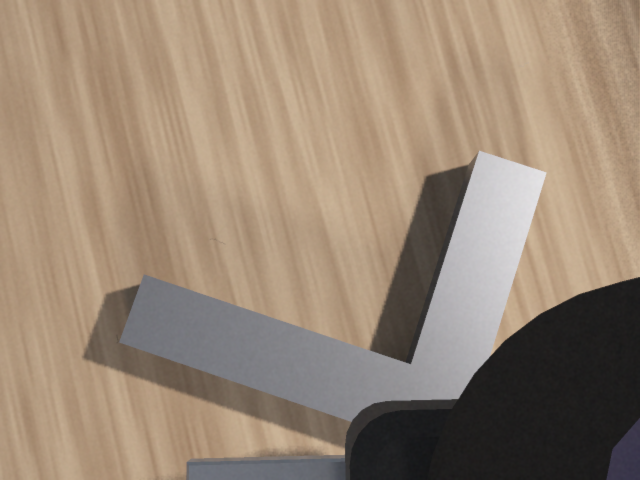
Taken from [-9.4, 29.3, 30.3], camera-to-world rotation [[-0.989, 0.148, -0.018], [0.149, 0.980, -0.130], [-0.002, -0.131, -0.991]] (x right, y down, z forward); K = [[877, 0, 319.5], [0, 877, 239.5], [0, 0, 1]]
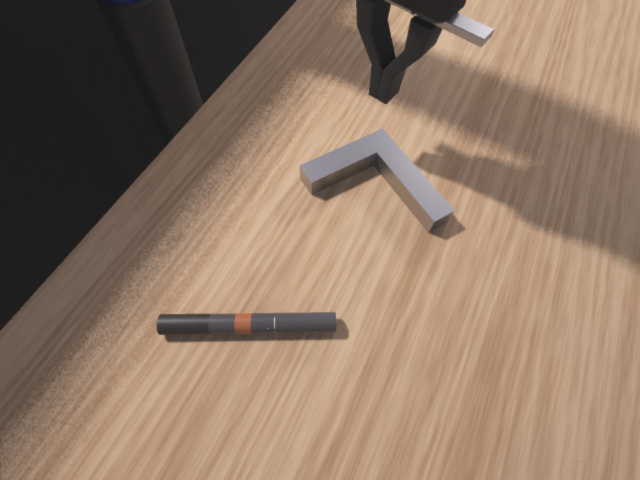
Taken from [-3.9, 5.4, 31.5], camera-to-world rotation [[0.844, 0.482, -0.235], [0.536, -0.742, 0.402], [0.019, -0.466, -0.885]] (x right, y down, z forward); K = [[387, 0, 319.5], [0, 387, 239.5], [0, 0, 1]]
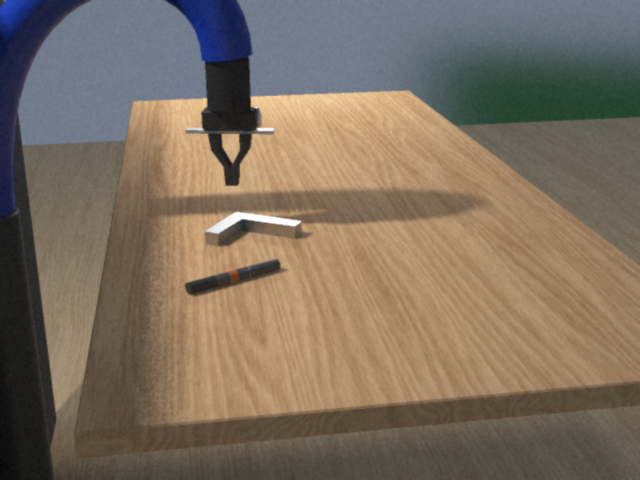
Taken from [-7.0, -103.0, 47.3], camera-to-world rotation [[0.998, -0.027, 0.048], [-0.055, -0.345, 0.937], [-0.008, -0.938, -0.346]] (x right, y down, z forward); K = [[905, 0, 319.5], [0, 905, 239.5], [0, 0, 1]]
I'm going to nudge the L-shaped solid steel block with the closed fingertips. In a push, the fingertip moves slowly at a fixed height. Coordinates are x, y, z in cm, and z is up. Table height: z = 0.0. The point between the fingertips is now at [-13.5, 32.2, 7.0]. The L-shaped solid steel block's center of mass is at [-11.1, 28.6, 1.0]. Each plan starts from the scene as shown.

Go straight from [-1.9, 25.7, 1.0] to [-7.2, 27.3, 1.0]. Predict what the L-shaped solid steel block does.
It slides along with almost no turn.

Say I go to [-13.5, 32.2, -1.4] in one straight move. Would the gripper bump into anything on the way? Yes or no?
Yes

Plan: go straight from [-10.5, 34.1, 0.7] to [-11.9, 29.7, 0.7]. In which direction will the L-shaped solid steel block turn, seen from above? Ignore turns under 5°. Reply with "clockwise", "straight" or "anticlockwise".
anticlockwise

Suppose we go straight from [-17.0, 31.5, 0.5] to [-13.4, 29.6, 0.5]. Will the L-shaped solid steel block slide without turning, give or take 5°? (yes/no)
yes
